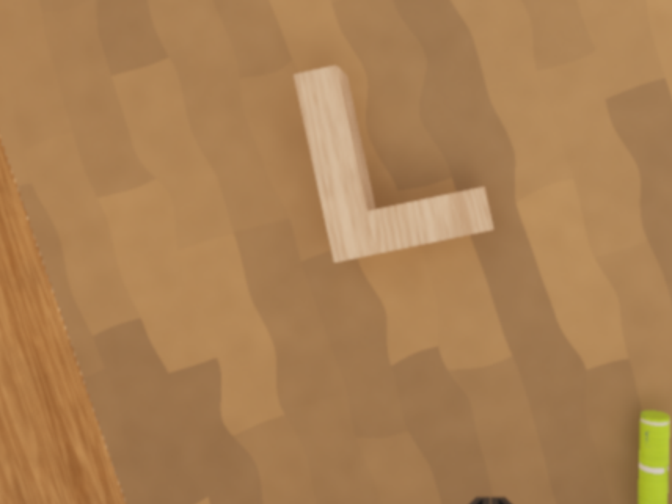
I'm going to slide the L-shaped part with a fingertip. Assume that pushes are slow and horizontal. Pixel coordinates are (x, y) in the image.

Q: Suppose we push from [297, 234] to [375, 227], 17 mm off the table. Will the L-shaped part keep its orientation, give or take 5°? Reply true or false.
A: false
